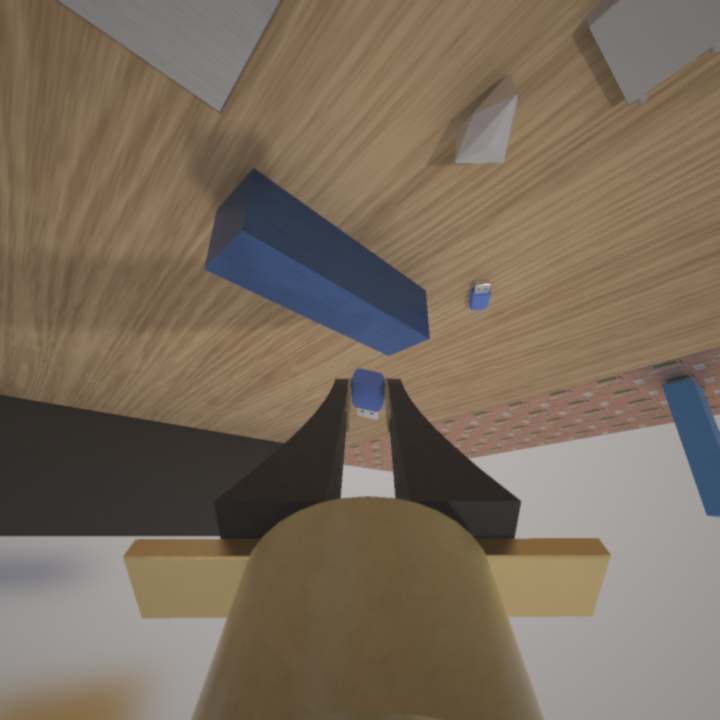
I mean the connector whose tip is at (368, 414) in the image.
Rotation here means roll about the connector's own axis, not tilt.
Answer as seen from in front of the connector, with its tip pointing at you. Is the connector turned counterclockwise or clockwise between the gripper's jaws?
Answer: Counterclockwise
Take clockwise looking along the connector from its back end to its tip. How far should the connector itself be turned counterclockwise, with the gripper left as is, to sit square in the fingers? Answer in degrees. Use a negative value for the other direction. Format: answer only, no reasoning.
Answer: 15
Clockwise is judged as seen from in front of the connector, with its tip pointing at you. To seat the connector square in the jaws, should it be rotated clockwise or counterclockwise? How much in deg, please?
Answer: Clockwise, 15°
